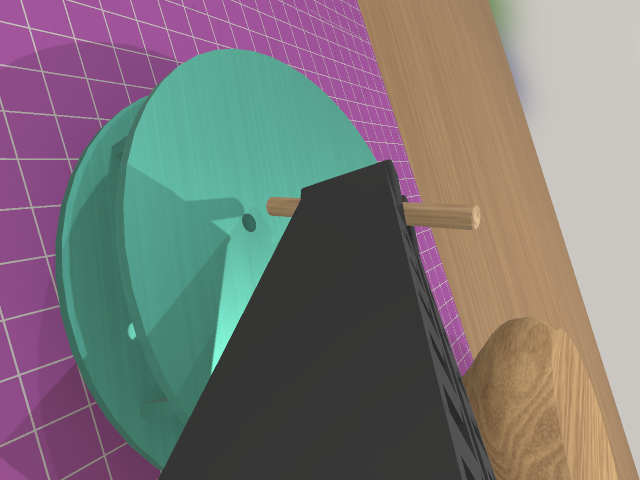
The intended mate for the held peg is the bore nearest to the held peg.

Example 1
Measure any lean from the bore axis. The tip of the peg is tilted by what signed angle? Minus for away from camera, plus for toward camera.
-7°

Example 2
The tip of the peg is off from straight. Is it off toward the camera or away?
away

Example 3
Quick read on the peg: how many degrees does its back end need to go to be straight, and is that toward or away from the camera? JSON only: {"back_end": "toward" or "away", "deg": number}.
{"back_end": "away", "deg": 7}

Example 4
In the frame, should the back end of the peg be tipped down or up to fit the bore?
up

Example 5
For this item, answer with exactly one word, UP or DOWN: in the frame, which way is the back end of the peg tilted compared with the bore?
DOWN

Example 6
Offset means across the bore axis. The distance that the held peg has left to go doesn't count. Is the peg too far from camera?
Yes

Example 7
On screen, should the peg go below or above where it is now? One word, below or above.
below
